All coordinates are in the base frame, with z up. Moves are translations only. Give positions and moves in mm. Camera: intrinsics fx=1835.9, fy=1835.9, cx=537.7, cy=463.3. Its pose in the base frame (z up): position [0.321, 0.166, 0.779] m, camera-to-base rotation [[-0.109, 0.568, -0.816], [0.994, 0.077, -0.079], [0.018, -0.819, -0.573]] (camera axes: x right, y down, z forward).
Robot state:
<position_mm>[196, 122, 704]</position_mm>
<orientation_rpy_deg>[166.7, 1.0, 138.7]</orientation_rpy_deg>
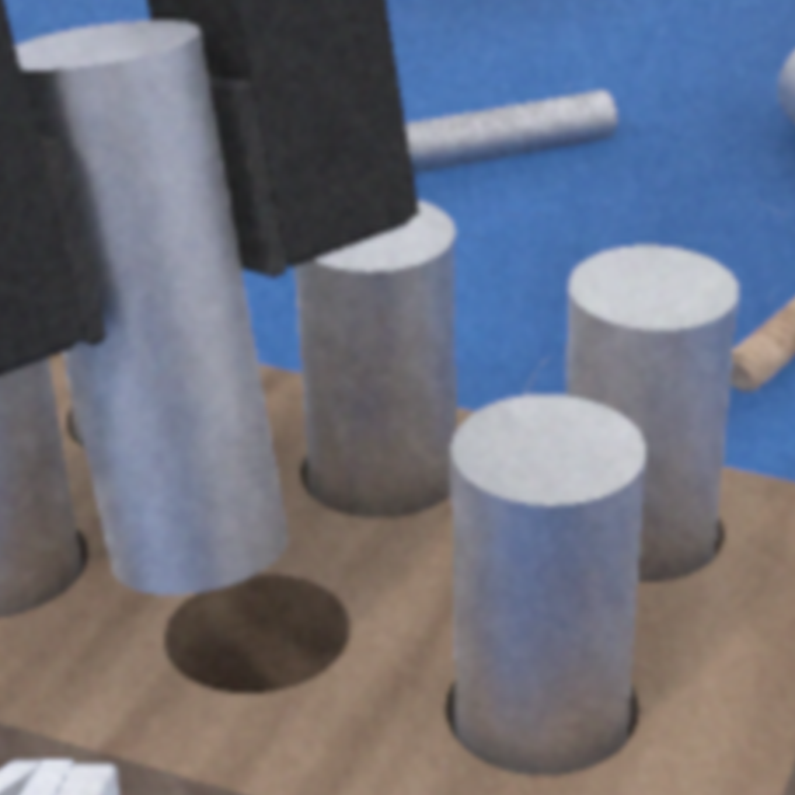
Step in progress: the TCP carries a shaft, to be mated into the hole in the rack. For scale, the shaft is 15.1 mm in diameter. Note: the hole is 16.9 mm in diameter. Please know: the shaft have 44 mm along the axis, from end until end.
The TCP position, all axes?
[196, 122, 704]
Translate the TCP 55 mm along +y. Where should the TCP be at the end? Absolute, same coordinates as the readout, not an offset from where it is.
[196, 177, 704]
